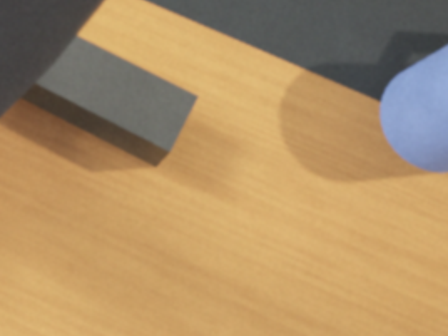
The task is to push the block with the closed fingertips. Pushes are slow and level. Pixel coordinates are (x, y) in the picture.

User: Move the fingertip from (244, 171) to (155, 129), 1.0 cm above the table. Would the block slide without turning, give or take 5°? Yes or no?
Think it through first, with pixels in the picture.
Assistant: In the picture, it goes mostly left.
The center of mass is at (95, 93). Projected to the push's height, it's at (94, 100).
The push's line passes through the center of mass.
Pushing left, through the center of mass, slides it with almost no turn.
Answer: Yes
